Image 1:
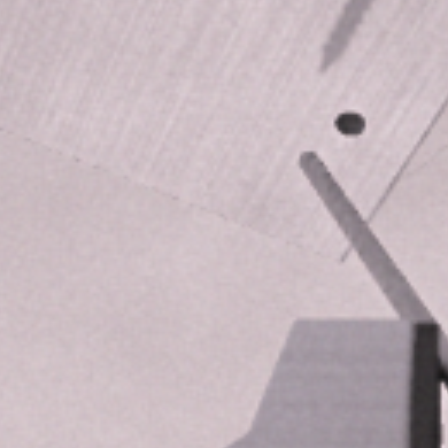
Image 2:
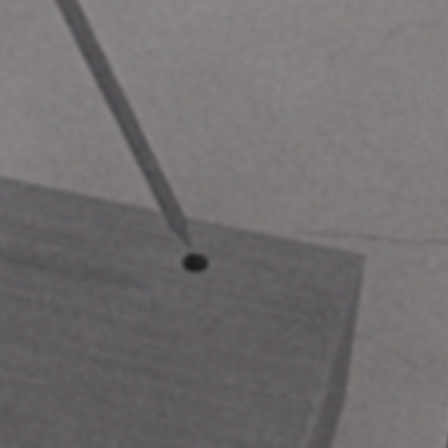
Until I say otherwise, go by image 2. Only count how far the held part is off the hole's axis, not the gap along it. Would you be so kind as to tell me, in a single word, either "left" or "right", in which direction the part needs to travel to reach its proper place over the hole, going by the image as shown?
right
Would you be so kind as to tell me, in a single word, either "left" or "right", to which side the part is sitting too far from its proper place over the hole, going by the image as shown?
left
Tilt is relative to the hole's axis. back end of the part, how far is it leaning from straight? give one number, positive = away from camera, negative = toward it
+12.7°
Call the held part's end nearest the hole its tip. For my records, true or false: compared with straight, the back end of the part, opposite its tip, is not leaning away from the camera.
False
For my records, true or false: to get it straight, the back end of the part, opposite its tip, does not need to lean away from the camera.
True
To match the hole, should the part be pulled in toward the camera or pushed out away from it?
Pushed out
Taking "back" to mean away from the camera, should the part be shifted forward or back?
back
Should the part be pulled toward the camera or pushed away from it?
pushed
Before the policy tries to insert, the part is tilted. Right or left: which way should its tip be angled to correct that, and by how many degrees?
Left, 24.6 degrees
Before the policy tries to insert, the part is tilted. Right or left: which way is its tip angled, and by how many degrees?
Right, 24.6 degrees
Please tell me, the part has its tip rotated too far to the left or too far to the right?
Too far to the right.
